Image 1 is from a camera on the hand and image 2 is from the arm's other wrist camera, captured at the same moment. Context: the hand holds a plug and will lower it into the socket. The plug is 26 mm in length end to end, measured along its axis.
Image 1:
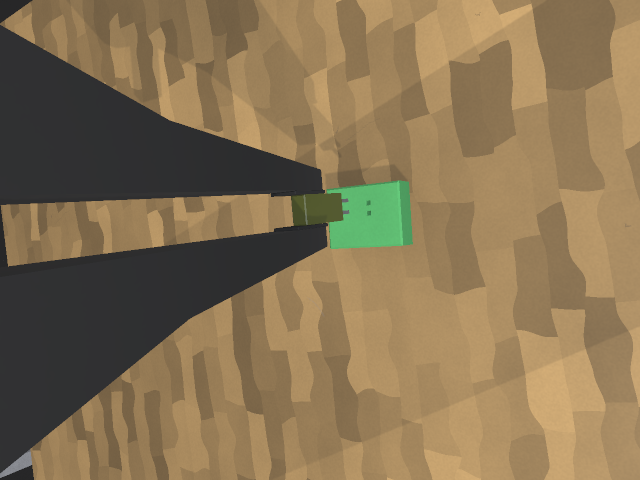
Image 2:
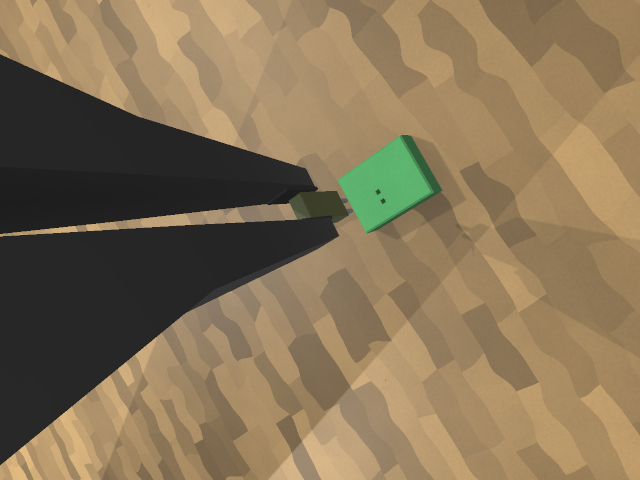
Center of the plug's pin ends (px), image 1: (347, 206)
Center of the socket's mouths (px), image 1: (368, 207)
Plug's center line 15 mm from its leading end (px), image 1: (321, 208)
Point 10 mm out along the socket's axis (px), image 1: (354, 207)
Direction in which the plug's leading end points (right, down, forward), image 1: [0.53, -0.10, 0.84]
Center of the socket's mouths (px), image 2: (380, 196)
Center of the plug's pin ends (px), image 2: (348, 205)
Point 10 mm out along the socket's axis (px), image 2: (367, 199)
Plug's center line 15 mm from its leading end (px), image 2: (322, 207)
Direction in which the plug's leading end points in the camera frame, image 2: [0.53, -0.10, 0.84]
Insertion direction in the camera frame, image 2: [0.51, -0.15, 0.84]
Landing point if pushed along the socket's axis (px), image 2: (375, 200)
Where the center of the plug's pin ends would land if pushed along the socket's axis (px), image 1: (374, 206)

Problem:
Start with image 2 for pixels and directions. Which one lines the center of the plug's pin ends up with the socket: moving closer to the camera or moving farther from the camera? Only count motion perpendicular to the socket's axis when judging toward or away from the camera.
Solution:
Closer

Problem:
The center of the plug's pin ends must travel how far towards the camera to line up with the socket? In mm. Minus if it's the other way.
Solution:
2.1

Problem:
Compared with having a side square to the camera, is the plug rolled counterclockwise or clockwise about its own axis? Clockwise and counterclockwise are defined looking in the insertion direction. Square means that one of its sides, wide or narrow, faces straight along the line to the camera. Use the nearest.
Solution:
Counterclockwise

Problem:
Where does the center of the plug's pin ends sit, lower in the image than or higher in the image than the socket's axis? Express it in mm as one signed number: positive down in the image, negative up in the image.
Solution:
0.9

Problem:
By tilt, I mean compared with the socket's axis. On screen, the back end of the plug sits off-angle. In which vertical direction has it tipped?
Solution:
Up

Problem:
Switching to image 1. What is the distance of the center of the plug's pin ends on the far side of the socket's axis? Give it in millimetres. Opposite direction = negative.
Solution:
-2.3
